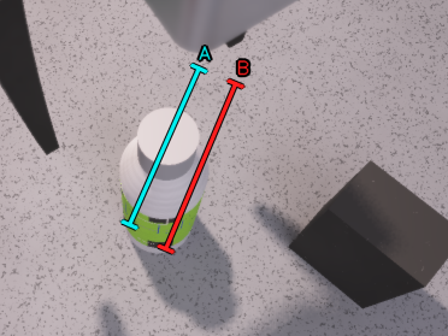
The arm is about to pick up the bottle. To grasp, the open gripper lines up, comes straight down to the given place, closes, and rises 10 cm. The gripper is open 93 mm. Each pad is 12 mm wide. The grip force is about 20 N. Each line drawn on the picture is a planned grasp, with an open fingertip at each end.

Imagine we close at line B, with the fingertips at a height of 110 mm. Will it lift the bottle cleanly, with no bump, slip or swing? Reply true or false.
false
